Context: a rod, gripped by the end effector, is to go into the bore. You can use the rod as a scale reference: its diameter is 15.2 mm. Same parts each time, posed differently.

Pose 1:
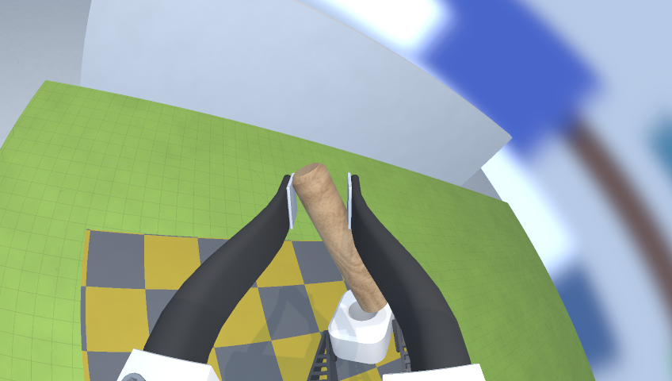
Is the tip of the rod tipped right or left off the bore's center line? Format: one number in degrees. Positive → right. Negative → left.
17
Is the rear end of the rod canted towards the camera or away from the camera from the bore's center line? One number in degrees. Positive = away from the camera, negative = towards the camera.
1
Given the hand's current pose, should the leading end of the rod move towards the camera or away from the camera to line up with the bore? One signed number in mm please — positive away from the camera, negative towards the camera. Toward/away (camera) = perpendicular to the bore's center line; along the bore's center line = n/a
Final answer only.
4.5
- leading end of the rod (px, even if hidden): (375, 303)
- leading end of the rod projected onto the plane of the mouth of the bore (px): (376, 313)

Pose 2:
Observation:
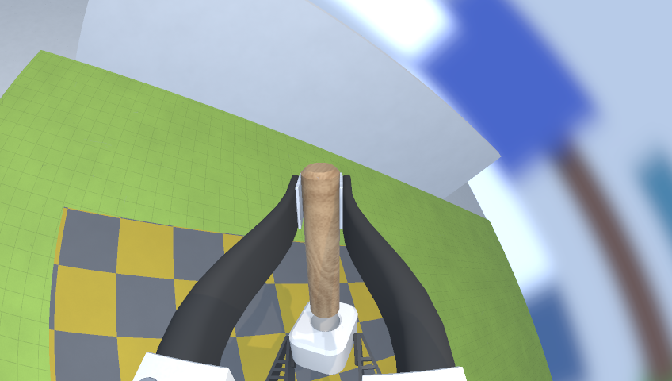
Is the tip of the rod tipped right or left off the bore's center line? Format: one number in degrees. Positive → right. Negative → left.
0
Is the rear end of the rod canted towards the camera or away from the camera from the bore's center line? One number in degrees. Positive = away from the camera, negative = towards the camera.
0
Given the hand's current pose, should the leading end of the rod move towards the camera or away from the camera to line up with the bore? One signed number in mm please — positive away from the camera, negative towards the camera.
0.0
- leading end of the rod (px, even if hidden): (325, 309)
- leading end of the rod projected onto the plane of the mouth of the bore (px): (325, 319)

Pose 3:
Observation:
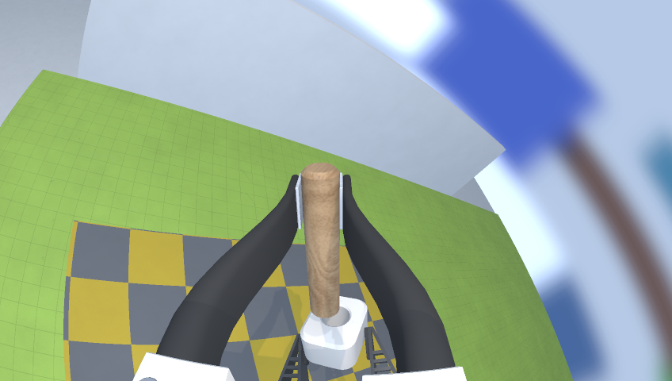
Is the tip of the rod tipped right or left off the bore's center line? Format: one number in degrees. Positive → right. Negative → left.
-4
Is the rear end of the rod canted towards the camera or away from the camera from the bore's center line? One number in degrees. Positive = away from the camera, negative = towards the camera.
-1
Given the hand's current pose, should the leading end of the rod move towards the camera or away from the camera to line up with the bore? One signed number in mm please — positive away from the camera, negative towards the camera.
2.5
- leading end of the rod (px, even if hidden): (325, 309)
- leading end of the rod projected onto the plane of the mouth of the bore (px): (326, 319)

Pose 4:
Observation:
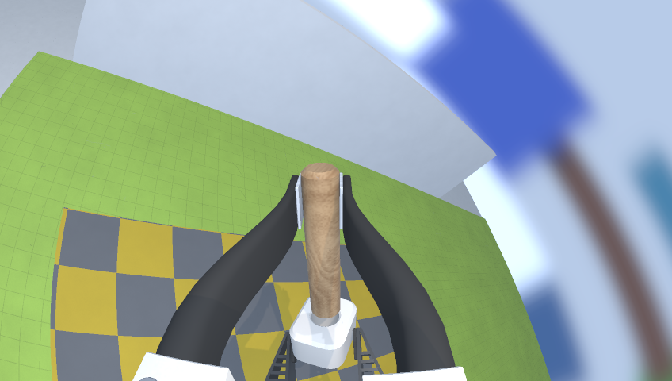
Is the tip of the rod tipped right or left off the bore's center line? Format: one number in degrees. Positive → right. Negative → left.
0
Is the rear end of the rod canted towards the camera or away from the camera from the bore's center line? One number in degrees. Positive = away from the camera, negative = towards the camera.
0
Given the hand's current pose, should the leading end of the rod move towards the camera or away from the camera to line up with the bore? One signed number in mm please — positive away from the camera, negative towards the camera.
4.4
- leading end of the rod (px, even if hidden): (325, 310)
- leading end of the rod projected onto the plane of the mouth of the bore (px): (326, 320)

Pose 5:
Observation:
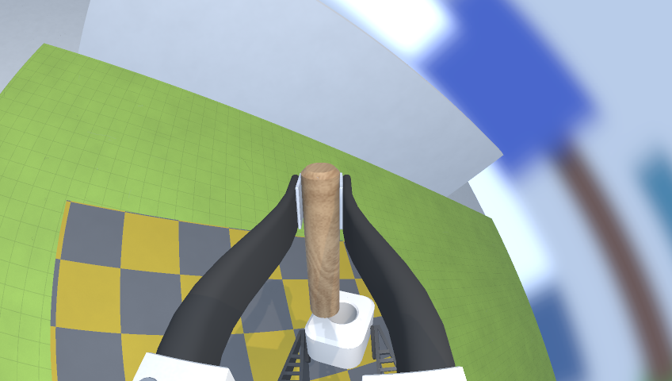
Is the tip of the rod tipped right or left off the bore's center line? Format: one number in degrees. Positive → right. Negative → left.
0
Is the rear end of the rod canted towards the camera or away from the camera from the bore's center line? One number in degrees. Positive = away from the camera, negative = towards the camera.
0
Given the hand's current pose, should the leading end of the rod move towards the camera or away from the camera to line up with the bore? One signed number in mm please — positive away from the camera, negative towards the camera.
-0.6
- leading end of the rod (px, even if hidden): (325, 309)
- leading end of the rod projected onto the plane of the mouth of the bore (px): (325, 311)

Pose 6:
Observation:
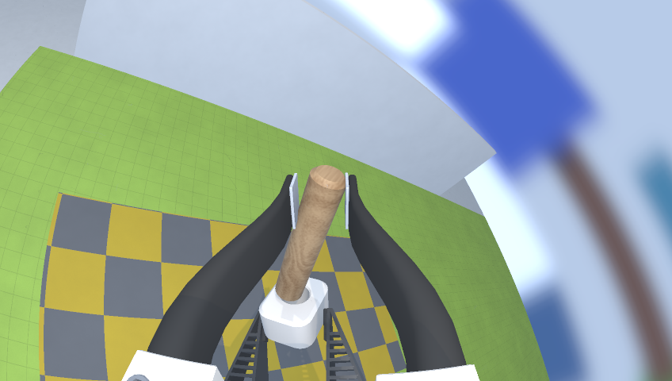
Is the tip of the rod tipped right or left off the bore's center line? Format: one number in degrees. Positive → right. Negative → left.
-16
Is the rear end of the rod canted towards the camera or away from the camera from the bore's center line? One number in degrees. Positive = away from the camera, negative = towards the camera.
-13
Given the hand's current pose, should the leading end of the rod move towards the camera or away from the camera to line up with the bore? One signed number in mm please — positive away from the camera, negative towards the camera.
0.4
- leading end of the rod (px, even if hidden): (288, 291)
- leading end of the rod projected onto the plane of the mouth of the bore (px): (288, 294)
